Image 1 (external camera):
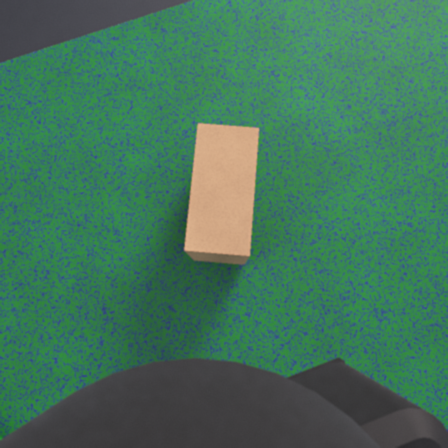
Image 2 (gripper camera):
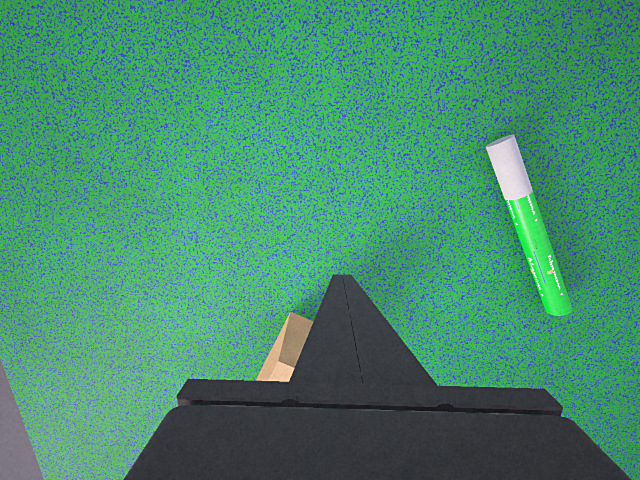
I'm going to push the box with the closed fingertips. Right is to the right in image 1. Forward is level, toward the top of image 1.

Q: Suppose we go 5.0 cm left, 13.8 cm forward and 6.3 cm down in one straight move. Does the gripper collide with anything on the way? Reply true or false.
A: true
